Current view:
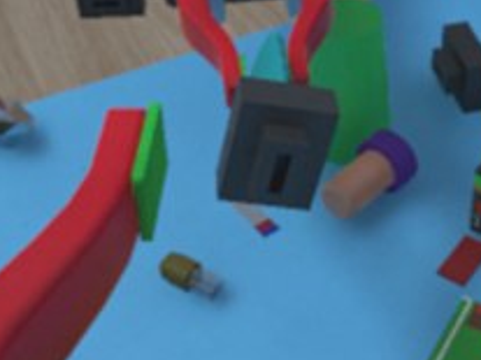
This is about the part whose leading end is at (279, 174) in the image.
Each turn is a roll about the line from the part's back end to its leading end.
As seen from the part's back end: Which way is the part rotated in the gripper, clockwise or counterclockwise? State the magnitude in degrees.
17 degrees counterclockwise
